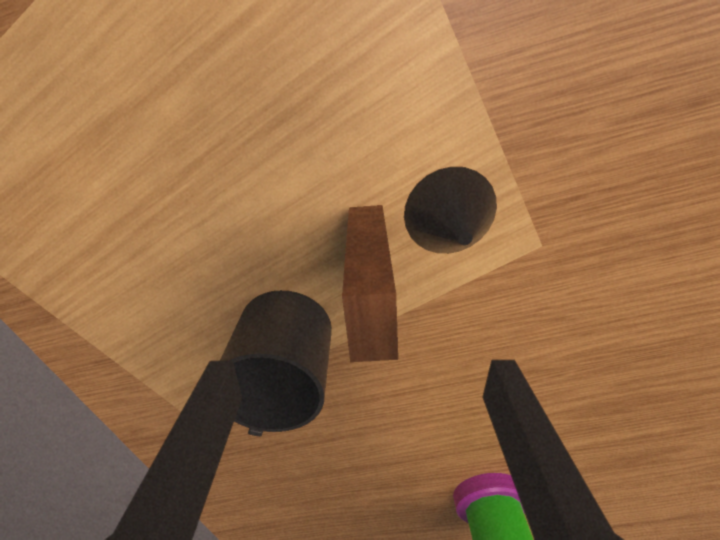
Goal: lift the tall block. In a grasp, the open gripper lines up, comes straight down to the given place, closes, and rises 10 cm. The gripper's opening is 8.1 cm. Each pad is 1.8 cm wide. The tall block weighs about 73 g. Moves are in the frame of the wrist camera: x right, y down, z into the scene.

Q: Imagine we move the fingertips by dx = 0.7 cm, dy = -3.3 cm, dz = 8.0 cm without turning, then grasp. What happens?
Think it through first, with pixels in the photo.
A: Open fingertips: [299, 276] and [446, 275]
Their height above the table: 8.5 cm
Way in: clear.
The fingers overlap it by 3.2 cm from their tips.
Width at the pads: 2.5 cm
Once gripped, the pads press on it head-on.
Weight: about 73 g
Center of mass: [369, 269], 1.2 cm horizontally from the middle of where it's gripped
The pads can hold that.
Answer: It's held firmly, and lifts cleanly.

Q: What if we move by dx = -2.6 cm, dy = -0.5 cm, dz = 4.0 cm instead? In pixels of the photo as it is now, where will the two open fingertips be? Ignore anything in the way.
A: [210, 340] and [394, 339]

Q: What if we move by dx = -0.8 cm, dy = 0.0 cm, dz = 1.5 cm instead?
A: [229, 368] and [450, 367]

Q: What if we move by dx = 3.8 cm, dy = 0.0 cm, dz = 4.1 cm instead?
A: [355, 351] and [539, 350]

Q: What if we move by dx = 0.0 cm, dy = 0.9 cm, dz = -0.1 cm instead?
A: [237, 409] and [487, 409]
